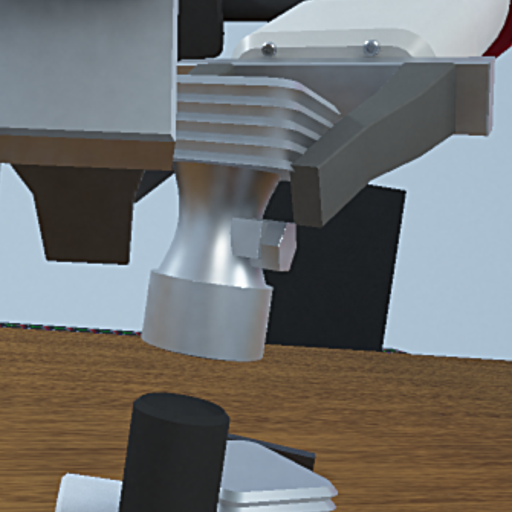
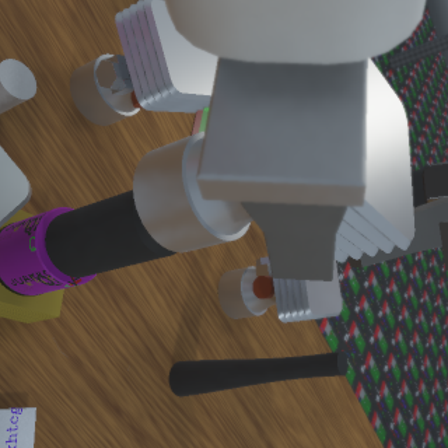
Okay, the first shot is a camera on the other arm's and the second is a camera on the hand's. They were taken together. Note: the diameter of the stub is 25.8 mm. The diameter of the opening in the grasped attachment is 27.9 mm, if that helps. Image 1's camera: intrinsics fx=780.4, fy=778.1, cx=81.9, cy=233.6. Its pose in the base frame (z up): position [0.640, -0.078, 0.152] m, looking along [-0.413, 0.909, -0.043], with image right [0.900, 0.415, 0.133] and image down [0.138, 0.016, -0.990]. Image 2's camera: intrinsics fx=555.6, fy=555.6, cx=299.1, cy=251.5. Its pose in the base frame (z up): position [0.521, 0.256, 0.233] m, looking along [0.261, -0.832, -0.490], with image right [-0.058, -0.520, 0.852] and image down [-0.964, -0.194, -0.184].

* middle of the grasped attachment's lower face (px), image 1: [201, 347]
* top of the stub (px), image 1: [182, 404]
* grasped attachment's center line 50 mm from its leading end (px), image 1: [226, 168]
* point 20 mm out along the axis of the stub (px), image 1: [192, 330]
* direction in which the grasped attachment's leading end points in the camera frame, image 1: [-0.13, 0.99, 0.04]
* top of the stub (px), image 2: [164, 218]
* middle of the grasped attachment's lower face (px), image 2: [172, 200]
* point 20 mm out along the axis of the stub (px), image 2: [209, 205]
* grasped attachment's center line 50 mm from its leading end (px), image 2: [308, 159]
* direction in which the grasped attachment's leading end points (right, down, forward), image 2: [-0.85, 0.18, 0.49]
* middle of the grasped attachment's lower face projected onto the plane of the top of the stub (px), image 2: [141, 210]
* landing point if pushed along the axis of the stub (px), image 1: [194, 397]
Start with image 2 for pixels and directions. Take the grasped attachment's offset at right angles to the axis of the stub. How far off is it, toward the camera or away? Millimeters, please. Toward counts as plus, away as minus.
+9.7 mm
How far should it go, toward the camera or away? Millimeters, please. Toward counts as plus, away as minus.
-9.7 mm
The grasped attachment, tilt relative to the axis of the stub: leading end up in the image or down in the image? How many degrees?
0°
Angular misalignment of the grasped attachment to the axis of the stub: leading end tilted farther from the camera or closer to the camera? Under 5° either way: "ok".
ok
